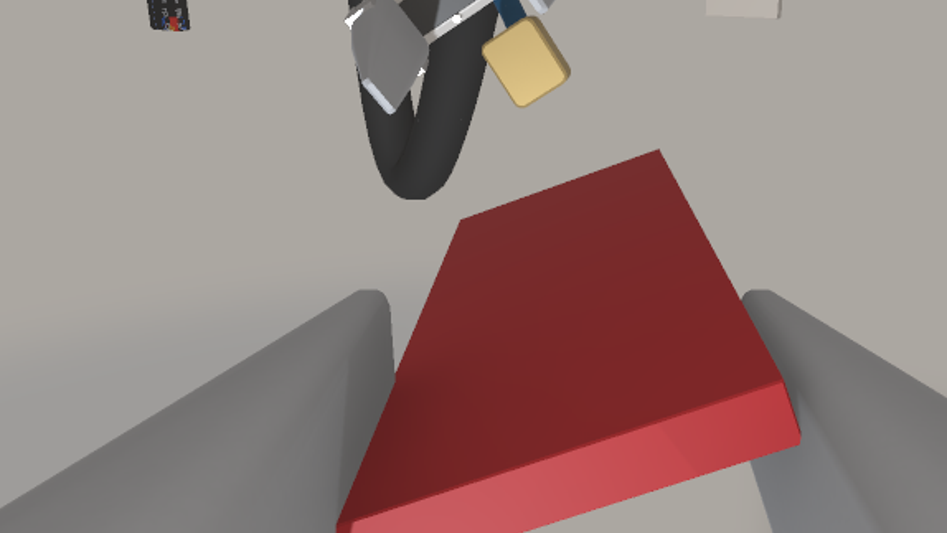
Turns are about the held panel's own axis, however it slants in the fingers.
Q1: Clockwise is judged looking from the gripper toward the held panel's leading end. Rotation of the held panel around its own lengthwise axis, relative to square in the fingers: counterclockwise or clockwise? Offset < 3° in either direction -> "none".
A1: Counterclockwise
